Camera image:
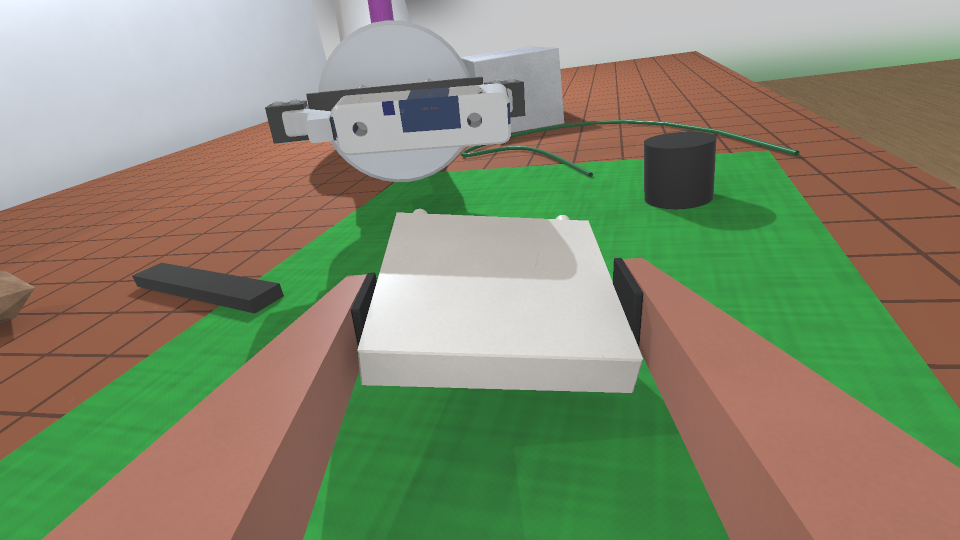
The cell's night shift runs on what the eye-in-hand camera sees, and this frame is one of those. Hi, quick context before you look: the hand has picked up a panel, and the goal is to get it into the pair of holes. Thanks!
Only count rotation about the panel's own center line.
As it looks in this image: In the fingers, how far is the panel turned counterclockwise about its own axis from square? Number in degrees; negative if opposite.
-6.7
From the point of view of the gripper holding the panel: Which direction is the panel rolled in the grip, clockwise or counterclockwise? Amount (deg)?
6.7° clockwise
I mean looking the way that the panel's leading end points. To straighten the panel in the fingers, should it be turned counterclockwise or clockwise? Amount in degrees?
6.7° counterclockwise
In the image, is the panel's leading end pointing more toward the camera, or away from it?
away
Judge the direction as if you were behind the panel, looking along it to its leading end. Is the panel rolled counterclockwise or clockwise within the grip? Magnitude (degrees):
6.7° clockwise
